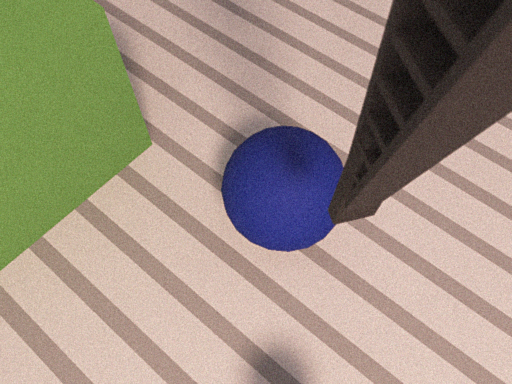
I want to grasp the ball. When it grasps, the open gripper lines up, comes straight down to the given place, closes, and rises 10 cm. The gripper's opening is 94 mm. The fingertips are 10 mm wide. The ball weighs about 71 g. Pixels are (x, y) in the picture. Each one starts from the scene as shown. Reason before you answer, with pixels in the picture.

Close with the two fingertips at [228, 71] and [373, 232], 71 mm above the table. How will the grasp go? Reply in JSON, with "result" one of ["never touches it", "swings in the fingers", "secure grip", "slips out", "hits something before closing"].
Way in: clear.
Between the pads: nothing. They close 10 mm short of it.
Answer: {"result": "never touches it"}

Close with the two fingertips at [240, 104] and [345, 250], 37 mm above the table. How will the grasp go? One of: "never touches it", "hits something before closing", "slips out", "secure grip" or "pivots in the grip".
Way in: clear.
The fingers overlap it by 24 mm from their tips.
Width at the pads: 58 mm
Once gripped, the pads press on it about 10° from head-on.
Weight: about 71 g
Center of mass: [284, 188], 5 mm horizontally from the middle of where it's gripped
The pads can hold that.
Answer: secure grip
